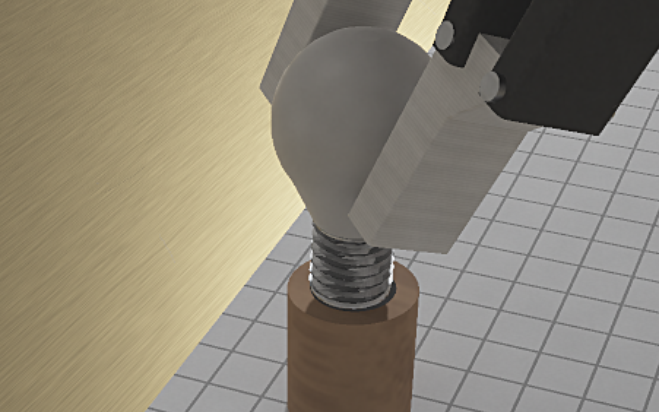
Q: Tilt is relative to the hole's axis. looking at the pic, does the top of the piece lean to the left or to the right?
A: right
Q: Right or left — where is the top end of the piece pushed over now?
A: It is pushed over to the right.
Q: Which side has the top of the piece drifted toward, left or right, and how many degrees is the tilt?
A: Right, 2°
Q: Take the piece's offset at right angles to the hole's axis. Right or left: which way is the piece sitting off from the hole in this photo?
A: left
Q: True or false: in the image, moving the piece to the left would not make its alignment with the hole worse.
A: False
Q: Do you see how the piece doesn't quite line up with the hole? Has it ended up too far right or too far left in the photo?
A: It's ended up too far left.
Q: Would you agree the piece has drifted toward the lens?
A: Yes
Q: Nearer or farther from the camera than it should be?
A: nearer
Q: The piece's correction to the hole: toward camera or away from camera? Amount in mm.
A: Away from camera, 4 mm.
